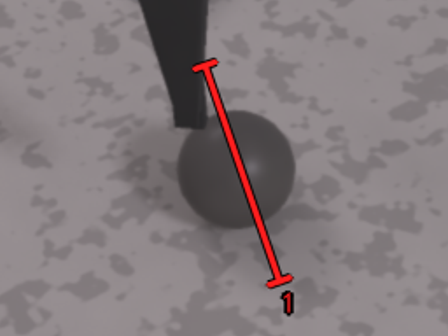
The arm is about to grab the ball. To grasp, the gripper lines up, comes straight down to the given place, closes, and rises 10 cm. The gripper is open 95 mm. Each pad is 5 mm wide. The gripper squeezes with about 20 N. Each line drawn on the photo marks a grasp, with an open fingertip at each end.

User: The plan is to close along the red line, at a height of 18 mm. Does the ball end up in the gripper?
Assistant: Yes
